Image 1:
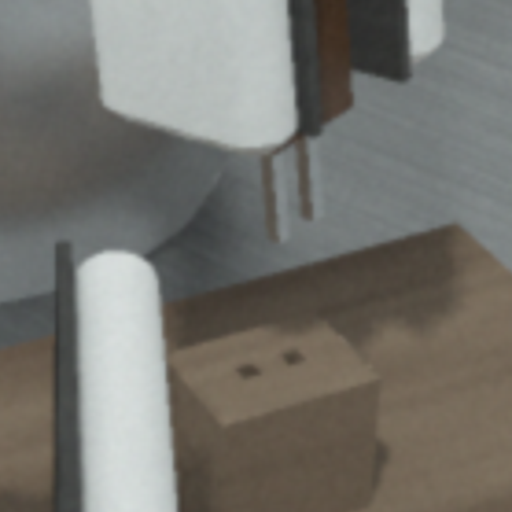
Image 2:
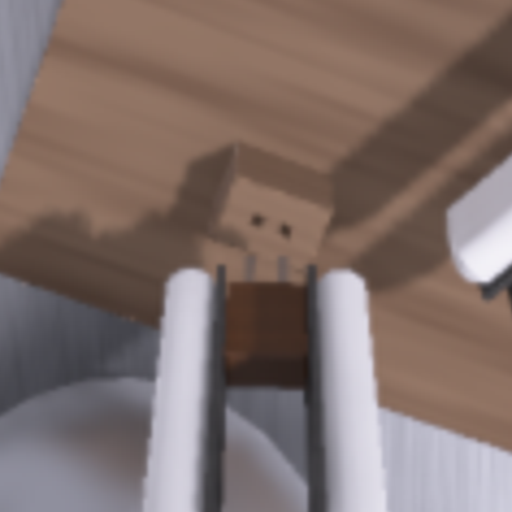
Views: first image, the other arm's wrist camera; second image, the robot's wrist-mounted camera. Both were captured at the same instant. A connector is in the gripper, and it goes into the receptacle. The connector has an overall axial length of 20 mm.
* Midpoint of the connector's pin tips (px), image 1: [295, 227]
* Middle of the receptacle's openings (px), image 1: [271, 362]
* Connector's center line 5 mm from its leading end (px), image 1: [290, 159]
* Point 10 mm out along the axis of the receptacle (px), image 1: [277, 239]
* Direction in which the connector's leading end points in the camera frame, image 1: [0.12, 0.89, 0.45]
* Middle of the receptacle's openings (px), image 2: [271, 226]
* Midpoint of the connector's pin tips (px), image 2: [266, 259]
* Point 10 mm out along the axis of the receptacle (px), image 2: [270, 263]
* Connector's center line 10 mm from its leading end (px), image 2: [266, 314]
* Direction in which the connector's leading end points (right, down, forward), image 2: [-0.01, -0.54, 0.84]
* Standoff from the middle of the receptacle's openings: 11.2 mm
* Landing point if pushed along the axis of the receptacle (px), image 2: [267, 218]
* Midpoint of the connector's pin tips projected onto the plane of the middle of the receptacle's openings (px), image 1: [287, 365]
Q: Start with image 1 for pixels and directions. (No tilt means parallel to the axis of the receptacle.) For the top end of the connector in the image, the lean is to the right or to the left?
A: left
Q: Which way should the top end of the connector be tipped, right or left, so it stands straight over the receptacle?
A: It should be tipped right.
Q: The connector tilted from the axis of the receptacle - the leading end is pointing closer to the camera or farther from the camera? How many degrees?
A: 5 deg closer
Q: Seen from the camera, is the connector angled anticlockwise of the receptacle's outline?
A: Yes
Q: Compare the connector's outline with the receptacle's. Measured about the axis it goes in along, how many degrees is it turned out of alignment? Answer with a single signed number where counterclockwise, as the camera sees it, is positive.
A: +21 degrees
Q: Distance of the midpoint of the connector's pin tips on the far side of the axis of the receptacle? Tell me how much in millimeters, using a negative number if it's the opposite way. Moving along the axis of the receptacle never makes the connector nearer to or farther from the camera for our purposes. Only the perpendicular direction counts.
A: -0.2
